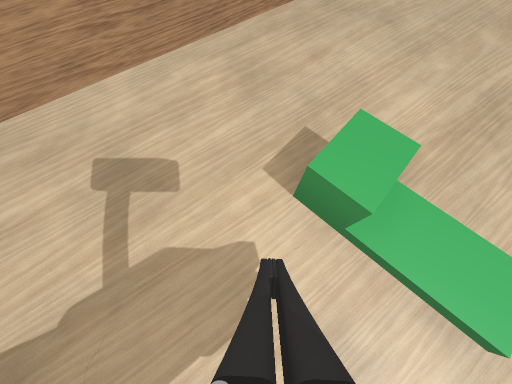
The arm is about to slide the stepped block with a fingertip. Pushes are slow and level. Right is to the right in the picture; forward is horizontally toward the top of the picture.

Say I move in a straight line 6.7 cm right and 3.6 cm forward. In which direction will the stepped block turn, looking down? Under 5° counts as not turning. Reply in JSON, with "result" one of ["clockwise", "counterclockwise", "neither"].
{"result": "neither"}
